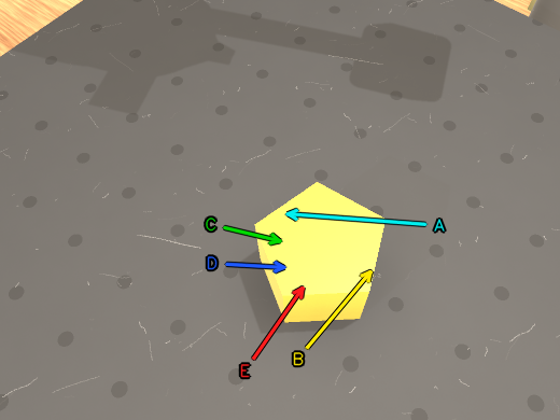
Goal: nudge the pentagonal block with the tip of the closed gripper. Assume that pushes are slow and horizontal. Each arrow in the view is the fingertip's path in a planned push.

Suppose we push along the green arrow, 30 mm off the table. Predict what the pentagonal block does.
It slides along with almost no turn.
